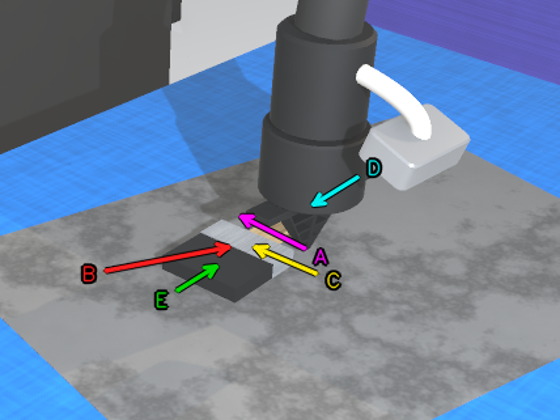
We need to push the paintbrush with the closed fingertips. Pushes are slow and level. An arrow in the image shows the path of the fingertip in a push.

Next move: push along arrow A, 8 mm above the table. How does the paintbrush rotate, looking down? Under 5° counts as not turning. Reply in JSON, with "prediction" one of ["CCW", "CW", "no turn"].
{"prediction": "CCW"}
